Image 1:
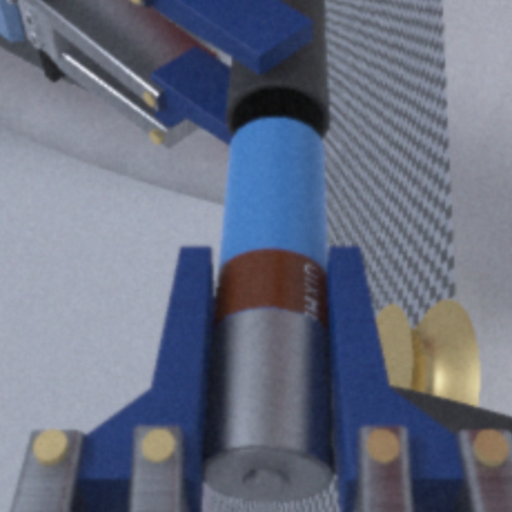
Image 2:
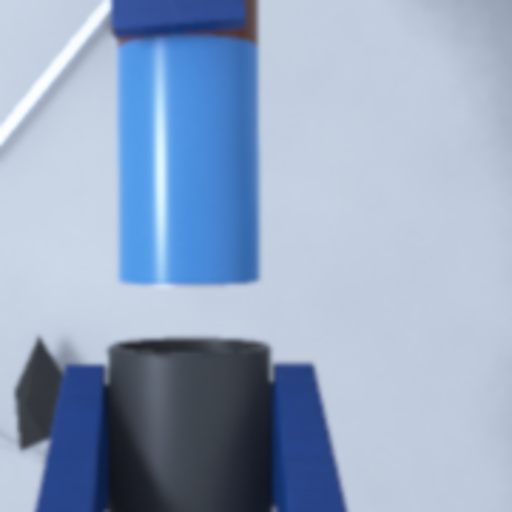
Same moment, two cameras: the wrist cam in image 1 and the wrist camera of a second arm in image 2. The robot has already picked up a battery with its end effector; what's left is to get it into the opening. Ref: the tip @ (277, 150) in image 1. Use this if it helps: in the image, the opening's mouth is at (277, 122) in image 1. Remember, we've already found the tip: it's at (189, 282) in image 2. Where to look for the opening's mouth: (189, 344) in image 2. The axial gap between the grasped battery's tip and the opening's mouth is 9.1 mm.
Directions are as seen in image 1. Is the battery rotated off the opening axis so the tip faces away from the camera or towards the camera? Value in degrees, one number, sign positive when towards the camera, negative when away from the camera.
0
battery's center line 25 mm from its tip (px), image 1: (274, 242)
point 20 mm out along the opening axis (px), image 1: (275, 188)
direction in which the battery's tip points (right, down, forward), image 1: [0.04, -0.67, 0.74]
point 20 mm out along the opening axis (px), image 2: (188, 208)
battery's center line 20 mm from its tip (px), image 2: (188, 147)
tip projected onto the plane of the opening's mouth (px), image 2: (189, 344)
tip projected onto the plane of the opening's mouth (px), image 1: (278, 122)
